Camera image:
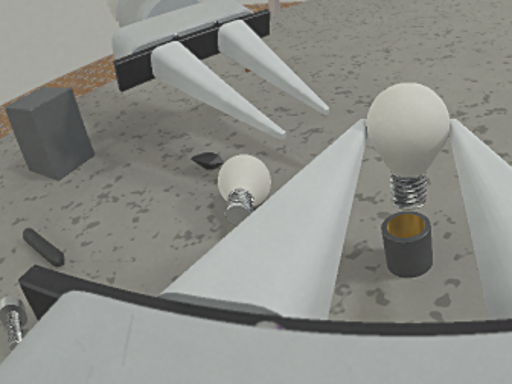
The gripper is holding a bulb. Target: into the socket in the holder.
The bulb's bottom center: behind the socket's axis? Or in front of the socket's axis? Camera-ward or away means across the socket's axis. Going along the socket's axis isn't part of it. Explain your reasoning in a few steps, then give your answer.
Bottom at (408, 201), socket at (405, 225)
Gap along the axis ≈ 15.0 mm
Pushed straight in, it lands at (411, 231)
Its miss has a component of 6.1 px toward the viewer
Scale that way ≈ 1.56 px/mm
Offset = 6.1 / 1.56 = 3.9 mm
Final answer: in front
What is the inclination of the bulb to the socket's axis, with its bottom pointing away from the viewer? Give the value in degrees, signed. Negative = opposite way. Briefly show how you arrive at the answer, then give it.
Bottom at (408, 201)
30 mm back along its center line: (408, 128)
If it were straight, that would be at (401, 133)
The difference has a component of 4.8 px away from the viewer
At about 1.29 px/mm, that's 4.8 / 1.29 = 3.7 mm
Its tail end leans asin(3.7 / 30) = 7° that way, so its bottom points toward the viewer
Final answer: -7
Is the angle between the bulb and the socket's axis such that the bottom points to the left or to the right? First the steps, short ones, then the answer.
Bottom at (408, 201)
30 mm back along its center line: (408, 128)
If it were straight, that would be at (401, 133)
The difference has a component of 7.4 px to the right
At about 2.82 px/mm, that's 7.4 / 2.82 = 2.6 mm
Its tail end leans asin(2.6 / 30) = 5° that way, so its bottom points to the left
Final answer: left
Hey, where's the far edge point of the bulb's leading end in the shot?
(407, 193)
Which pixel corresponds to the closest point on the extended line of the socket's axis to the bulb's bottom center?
(402, 196)
